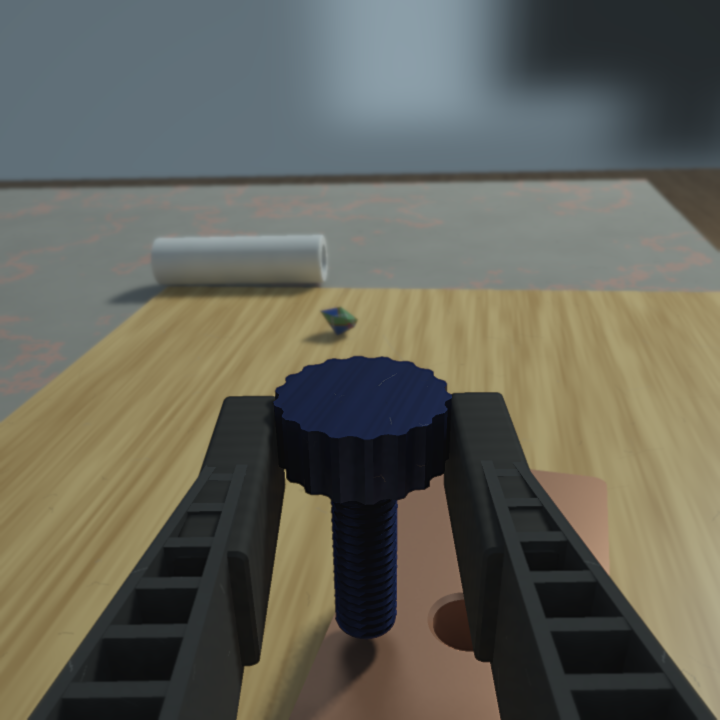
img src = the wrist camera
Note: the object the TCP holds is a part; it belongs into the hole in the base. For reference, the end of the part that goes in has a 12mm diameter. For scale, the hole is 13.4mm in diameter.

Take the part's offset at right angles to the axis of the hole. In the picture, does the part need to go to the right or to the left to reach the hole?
It needs to go to the right.
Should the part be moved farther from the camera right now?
Yes
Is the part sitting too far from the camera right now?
No
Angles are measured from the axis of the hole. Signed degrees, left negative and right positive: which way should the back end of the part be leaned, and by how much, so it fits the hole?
-2°
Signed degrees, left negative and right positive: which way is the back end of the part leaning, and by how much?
+2°
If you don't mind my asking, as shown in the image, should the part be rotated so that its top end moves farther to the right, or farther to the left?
Its top end should move 2° farther to the left.
